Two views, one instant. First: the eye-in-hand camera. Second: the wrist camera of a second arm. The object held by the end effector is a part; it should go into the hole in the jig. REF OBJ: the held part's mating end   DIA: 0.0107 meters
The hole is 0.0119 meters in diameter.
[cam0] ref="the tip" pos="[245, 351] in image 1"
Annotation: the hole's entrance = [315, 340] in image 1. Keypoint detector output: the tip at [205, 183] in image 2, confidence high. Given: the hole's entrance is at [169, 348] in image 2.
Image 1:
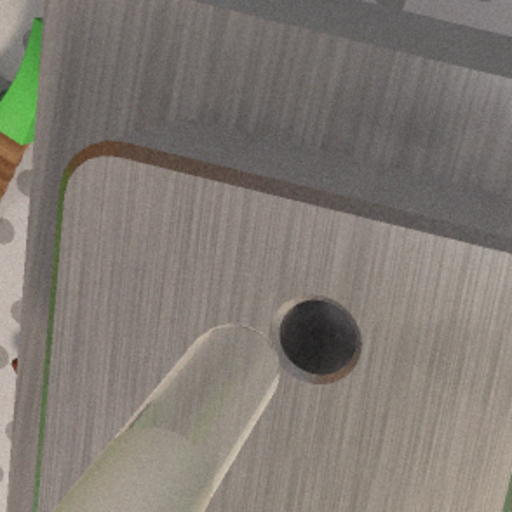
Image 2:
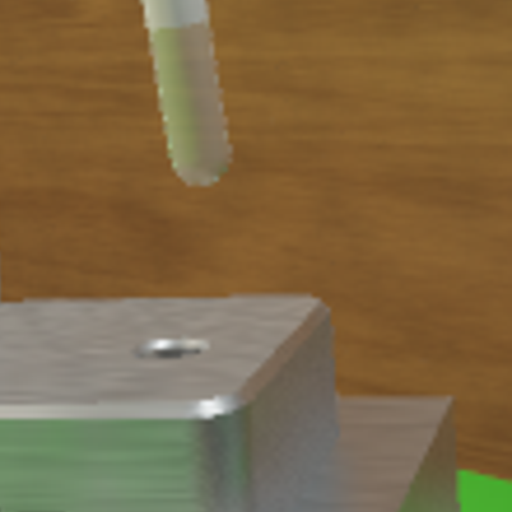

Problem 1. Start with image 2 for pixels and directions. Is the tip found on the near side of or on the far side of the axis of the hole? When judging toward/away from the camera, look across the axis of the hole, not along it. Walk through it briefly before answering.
Image 2: tip at [205, 183], hole at [169, 348]
Image 1: tip at [245, 351], hole at [315, 340]
Let g be the gap along the axis, d the offset away from image 2's camera, and s the offset to the right in image 2
s ≈ 8.6 mm
In image 2 it looks 28.5 mm out along the axis: 0.97 g + 0.24 d = 28.5
In image 1 it looks -5.0 mm across the axis (right is positive): -0.64 d - 0.76 s = -5.0
Solving: g = 30.0 mm, d = -2.4 mm
Answer: Near side
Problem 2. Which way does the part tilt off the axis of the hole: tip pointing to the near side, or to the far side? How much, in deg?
Far side, 4°
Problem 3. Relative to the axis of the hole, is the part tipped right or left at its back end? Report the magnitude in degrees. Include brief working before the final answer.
Tip at [205, 183]
30 mm back along its center line: [177, 18]
If it were straight, that would be at [192, 15]
The difference has a component of 15.1 px left
At about 5.72 px/mm, that's 15.1 / 5.72 = 2.6 mm
Its back end leans asin(2.6 / 30) = 5° that way, so its tip points right
Answer: Left, 5°
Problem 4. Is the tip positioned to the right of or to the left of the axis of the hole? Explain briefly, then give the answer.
Tip at [205, 183], hole at [169, 348]
Gap along the axis ≈ 30.0 mm
Pushed straight in, it lands at [217, 347]
Its miss has a component of 47.9 px right
Scale that way ≈ 5.58 px/mm
Offset = 47.9 / 5.58 = 8.6 mm
Answer: Right
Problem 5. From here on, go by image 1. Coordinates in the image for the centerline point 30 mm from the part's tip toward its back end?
[153, 482]
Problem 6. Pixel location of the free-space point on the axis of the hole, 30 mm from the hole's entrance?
[239, 418]
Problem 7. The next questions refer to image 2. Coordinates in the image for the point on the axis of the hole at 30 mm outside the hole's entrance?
[156, 185]
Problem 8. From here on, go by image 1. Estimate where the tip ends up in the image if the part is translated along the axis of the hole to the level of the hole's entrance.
[321, 284]
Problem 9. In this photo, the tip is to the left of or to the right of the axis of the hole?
Right
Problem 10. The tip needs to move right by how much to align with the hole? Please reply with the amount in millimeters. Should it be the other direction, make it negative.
-1.6
